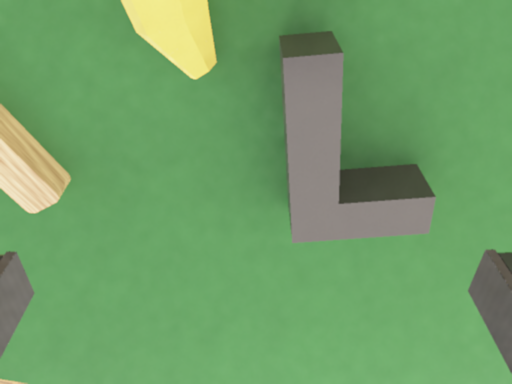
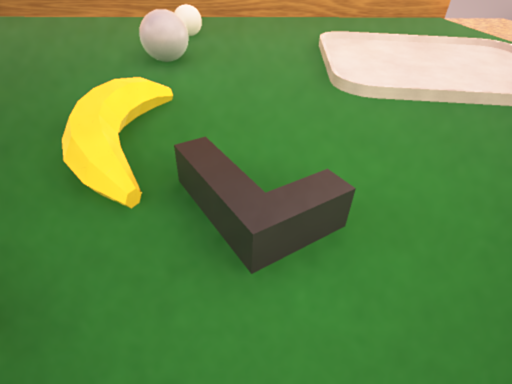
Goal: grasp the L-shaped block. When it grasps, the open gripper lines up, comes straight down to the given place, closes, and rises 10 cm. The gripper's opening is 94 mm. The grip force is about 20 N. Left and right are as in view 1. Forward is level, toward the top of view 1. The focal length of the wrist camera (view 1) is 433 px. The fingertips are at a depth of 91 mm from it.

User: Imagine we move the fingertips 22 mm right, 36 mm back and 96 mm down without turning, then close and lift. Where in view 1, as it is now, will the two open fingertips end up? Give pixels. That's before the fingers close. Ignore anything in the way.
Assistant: (195, 167) and (410, 167)

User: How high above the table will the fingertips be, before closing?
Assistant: 18 mm

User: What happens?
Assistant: It's held firmly, and lifts cleanly.
